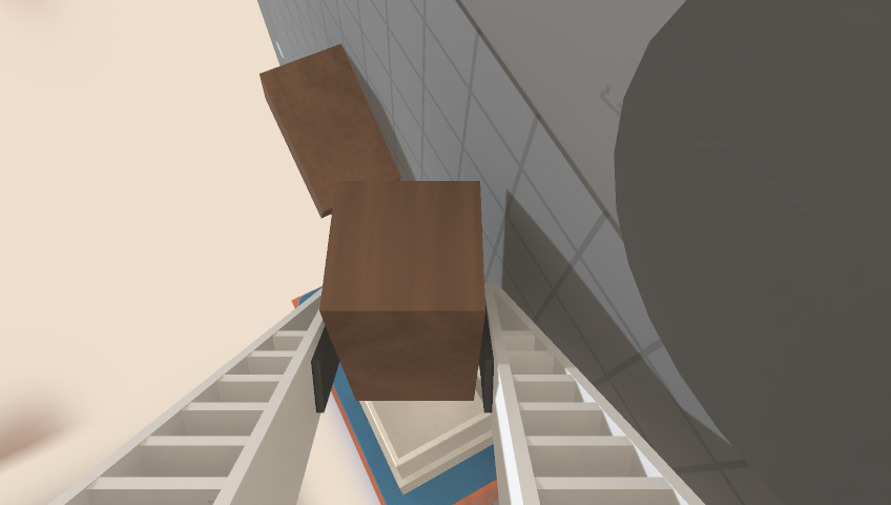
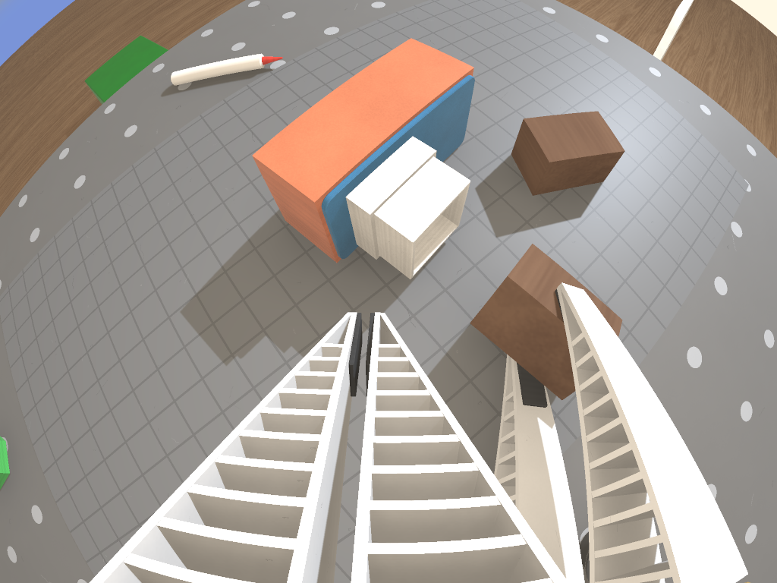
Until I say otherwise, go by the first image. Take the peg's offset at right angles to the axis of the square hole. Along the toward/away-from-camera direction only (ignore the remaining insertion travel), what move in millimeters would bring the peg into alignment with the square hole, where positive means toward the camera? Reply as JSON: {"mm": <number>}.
{"mm": -1.2}
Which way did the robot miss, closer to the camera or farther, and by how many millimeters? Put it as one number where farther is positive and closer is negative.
-1.2 mm
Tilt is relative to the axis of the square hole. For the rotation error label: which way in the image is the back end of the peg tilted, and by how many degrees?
Right, 2.2°
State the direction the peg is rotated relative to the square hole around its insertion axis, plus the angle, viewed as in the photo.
clockwise, 28.0°
